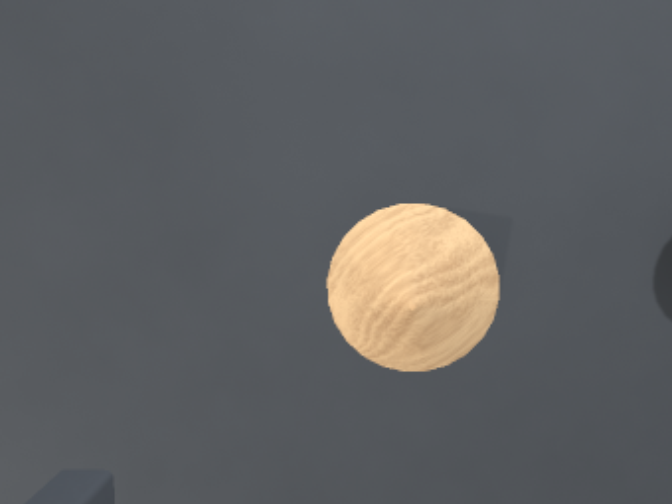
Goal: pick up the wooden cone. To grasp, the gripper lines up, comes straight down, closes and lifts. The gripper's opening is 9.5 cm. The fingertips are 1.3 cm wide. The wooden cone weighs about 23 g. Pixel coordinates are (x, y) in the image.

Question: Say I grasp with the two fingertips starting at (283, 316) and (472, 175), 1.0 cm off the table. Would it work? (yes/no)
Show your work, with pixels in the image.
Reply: Way in: clear.
The fingers overlap it by 0.4 cm from their tips.
They meet a corner or a slope.
That's too steep for friction to hold.
Answer: no
